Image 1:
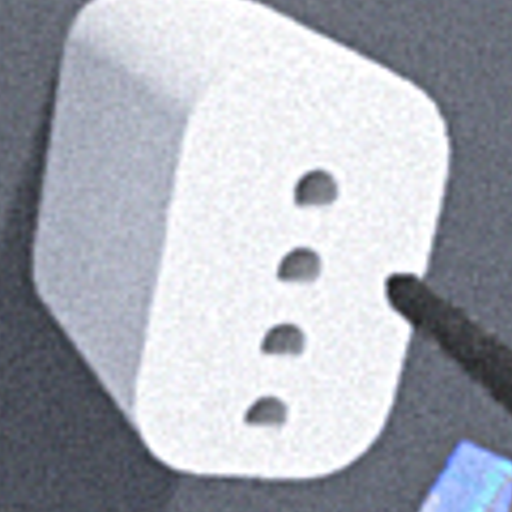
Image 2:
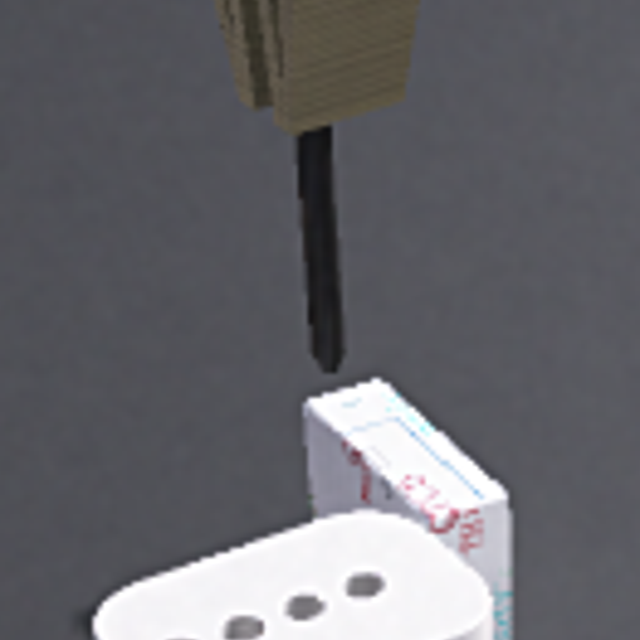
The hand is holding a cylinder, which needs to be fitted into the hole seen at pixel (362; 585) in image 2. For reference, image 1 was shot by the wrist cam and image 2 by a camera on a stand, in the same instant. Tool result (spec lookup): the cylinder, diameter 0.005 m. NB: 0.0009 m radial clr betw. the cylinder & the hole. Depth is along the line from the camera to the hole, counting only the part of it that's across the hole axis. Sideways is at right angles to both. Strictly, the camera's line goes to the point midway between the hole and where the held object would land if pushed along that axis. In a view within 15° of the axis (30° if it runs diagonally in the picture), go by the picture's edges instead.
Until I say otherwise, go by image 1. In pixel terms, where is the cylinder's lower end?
[392, 282]
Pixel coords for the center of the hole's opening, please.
[315, 194]
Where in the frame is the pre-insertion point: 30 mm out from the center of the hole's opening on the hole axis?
[423, 277]
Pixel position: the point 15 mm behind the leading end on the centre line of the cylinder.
[457, 335]
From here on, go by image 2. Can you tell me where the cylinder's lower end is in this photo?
[329, 369]
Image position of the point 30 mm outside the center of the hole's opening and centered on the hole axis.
[351, 409]
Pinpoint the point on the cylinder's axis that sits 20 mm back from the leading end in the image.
[320, 240]
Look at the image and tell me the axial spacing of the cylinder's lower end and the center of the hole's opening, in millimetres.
33.5
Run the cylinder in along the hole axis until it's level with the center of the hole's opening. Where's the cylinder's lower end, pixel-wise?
[343, 566]
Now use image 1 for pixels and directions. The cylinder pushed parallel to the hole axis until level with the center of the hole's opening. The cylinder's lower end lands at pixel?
[274, 188]
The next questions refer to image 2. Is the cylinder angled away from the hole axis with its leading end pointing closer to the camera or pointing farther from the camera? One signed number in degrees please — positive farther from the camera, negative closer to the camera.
0
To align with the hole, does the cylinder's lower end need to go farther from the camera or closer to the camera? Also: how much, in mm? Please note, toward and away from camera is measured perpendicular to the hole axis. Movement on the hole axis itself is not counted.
5.4 mm closer
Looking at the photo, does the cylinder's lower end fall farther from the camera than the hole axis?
yes
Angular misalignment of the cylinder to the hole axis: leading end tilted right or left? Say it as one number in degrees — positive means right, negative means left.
0
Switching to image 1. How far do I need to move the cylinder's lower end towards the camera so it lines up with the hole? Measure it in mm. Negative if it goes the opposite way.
-5.5
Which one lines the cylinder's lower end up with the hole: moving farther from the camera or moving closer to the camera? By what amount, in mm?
5.5 mm farther
